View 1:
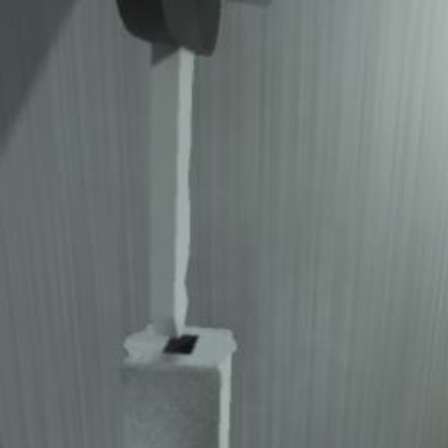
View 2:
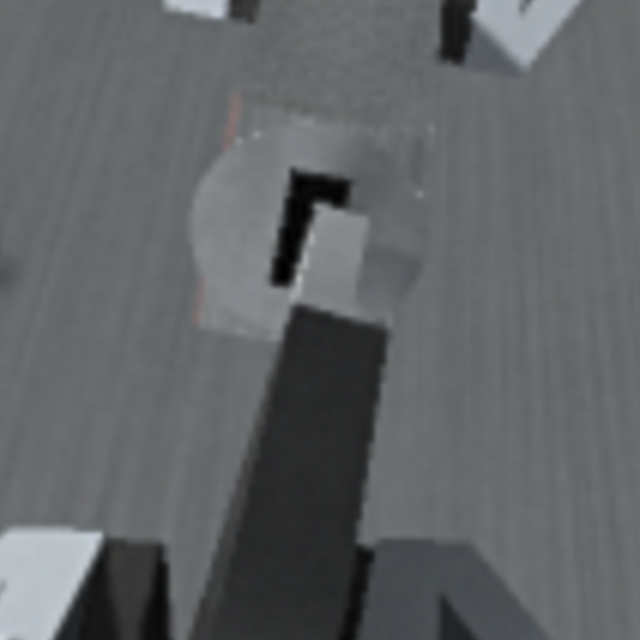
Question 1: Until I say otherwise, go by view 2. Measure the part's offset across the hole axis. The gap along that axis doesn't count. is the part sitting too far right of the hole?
yes
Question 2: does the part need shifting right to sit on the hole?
no
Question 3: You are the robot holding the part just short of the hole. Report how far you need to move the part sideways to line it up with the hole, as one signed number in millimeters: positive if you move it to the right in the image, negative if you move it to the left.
-1 mm
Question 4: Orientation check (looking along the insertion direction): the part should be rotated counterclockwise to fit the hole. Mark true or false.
True
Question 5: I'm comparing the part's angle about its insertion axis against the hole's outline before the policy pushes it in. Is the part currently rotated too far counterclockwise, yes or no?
No.
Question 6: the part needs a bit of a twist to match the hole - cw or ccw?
ccw
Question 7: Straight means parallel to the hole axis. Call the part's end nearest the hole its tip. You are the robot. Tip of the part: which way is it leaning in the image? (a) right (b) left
a
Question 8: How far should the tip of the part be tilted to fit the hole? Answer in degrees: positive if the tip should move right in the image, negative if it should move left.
-2°
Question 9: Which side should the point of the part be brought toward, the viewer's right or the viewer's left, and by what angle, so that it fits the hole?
The viewer's left, 2°
